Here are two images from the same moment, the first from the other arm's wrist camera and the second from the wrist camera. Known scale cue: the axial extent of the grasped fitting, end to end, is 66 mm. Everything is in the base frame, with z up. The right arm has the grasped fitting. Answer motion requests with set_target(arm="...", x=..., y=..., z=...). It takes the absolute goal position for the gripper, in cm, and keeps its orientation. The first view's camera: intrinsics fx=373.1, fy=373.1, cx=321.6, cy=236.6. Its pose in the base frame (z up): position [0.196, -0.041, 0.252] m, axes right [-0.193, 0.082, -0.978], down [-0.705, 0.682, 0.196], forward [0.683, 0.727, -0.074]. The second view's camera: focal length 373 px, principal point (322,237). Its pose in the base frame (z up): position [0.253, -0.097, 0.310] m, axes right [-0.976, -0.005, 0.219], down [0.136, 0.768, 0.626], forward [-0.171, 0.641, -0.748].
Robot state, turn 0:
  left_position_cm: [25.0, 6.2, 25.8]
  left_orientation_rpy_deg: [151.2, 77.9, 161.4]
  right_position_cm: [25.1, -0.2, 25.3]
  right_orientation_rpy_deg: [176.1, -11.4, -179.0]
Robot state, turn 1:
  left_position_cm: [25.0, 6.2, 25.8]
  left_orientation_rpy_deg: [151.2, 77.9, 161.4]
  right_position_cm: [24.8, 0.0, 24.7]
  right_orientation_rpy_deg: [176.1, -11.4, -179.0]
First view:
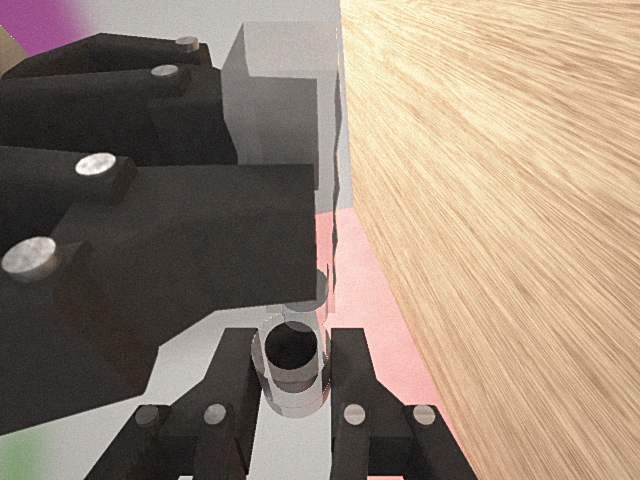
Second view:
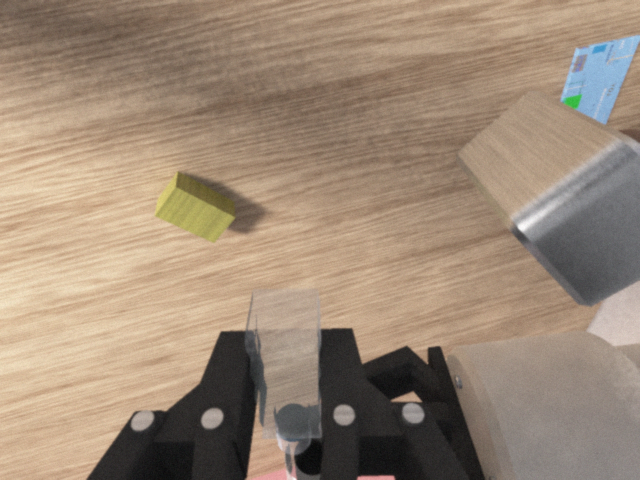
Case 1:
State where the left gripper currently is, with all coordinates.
[25.0, 6.2, 25.8]

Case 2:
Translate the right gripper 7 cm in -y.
set_target(arm="right", x=24.8, y=-7.0, z=24.7)
